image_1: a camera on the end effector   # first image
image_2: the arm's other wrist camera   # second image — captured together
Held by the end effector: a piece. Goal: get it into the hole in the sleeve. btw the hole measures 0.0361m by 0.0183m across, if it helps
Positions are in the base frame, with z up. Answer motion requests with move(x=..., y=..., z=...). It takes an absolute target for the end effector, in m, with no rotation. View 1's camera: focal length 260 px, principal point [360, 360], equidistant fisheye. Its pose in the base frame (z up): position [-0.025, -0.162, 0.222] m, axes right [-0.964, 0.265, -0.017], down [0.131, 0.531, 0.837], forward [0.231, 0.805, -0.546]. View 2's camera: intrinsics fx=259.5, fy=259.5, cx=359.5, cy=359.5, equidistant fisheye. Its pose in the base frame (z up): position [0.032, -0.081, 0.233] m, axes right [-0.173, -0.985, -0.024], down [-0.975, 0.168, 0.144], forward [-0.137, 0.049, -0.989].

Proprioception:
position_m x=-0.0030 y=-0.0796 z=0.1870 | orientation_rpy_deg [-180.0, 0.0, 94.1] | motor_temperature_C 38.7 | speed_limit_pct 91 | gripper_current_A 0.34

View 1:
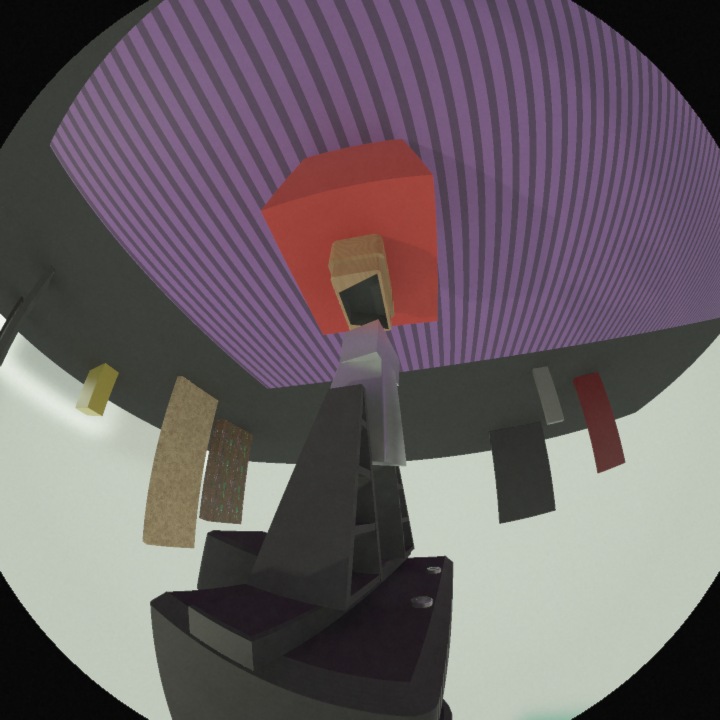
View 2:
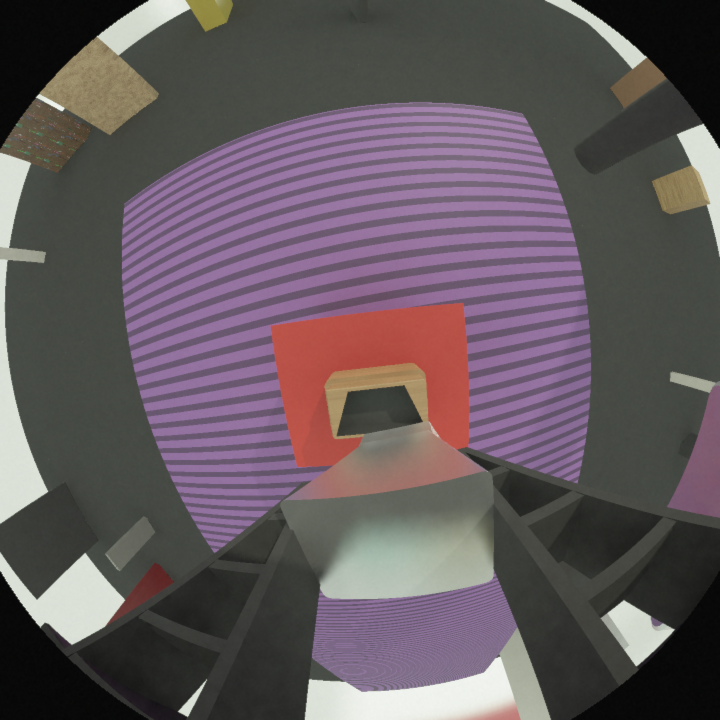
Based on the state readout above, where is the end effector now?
x=-0.0030 y=-0.0796 z=0.1870
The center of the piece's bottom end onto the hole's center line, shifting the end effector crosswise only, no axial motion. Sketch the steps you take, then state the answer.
Now at x=-0.0030 y=-0.0796 z=0.1870
Move by x=0.0045 y=0.0052 z=0.0000
x: -0.0030 + 0.0045 = 0.0015
y: -0.0796 + 0.0052 = -0.0744
z: 0.1870 + 0.0000 = 0.1870
Answer: move(x=0.0015, y=-0.0744, z=0.1870)
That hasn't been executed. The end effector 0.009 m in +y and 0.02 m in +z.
move(x=-0.0030, y=-0.0706, z=0.2070)
